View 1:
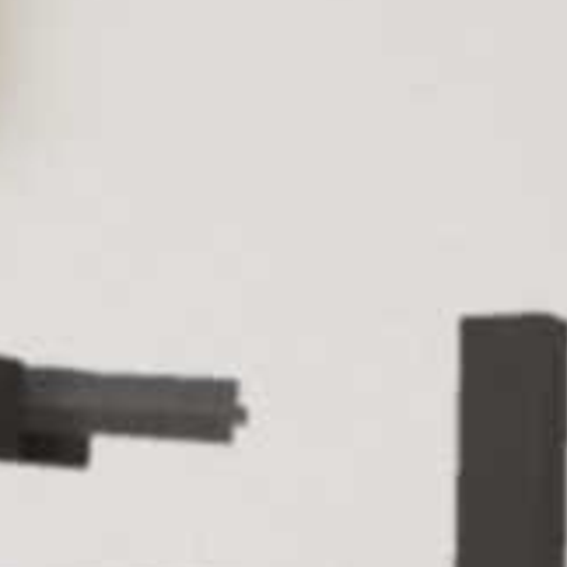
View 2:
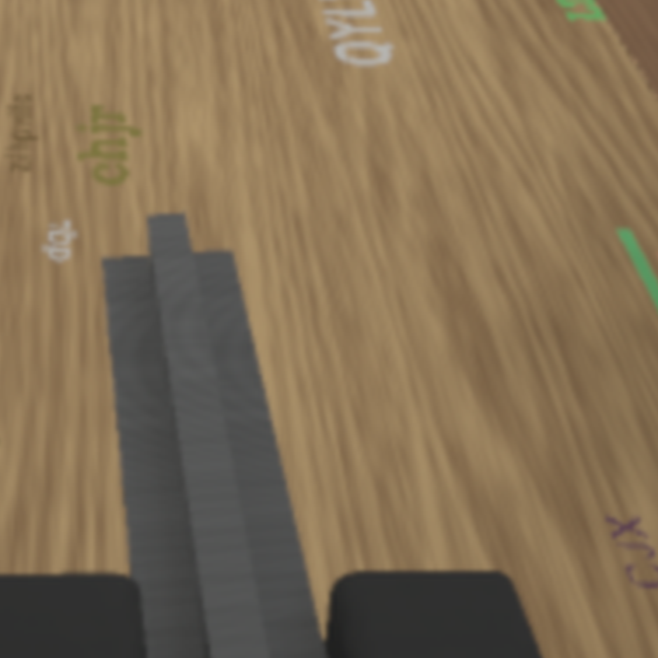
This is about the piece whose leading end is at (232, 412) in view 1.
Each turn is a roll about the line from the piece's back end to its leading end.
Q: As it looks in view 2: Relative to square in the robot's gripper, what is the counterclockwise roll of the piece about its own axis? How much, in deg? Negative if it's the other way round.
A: 4.3
